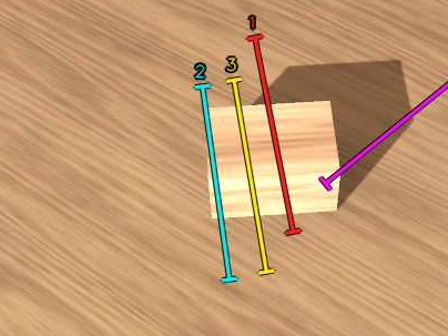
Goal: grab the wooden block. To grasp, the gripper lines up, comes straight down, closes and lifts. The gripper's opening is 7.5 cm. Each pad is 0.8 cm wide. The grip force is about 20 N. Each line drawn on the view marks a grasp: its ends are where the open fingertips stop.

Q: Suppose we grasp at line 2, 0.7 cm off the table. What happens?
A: It's held firmly, and lifts cleanly.
